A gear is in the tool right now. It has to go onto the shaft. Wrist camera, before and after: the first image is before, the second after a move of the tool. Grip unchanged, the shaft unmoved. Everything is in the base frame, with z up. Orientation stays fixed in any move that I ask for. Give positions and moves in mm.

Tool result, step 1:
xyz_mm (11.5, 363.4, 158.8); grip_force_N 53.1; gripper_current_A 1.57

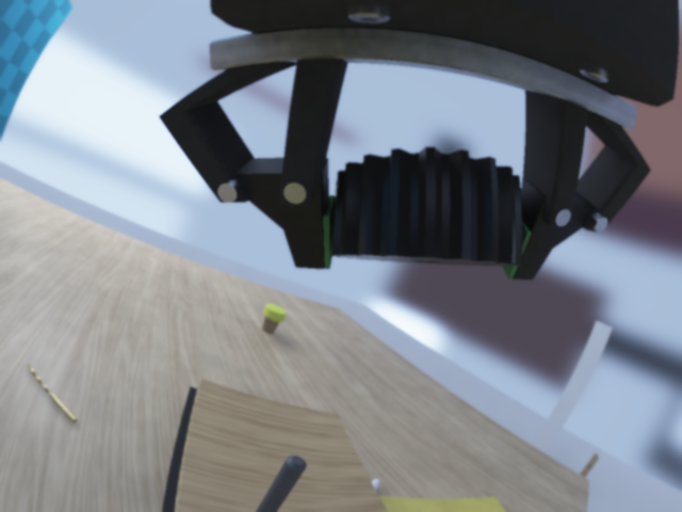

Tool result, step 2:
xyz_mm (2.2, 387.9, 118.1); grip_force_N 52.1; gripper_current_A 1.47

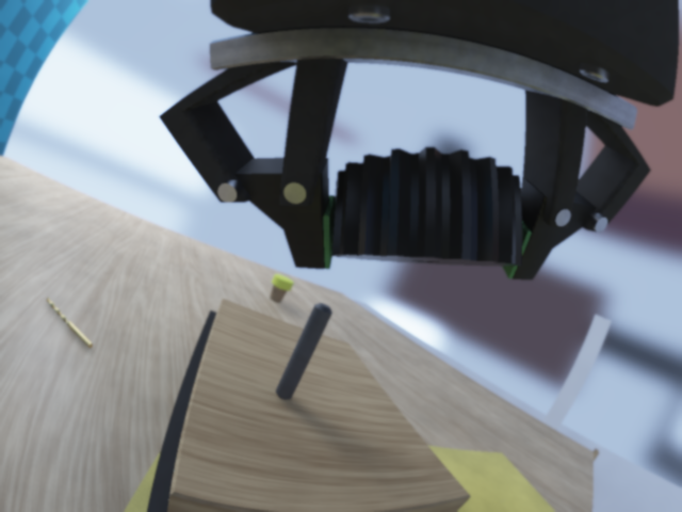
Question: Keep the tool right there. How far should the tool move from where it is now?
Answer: (0.0, 0.0, 0.0)
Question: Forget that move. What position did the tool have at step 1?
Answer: (11.5, 363.4, 158.8)
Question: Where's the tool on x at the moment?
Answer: 2.2 mm
